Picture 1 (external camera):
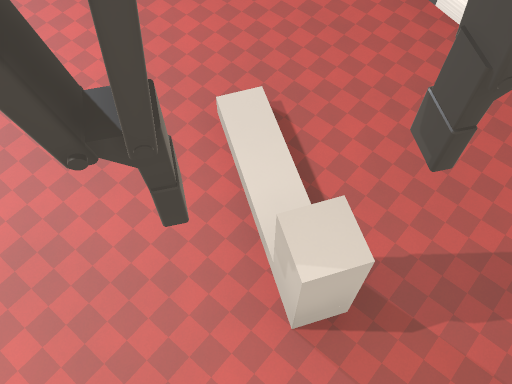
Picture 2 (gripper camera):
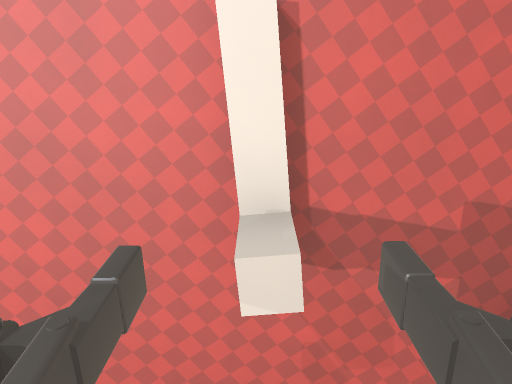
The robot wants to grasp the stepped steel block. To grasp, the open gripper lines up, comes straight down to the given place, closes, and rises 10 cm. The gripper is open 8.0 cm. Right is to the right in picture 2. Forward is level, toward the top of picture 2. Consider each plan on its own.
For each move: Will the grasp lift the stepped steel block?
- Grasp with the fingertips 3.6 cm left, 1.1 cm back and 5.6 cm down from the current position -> No.
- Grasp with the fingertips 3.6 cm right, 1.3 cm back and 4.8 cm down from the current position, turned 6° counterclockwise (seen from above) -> No.
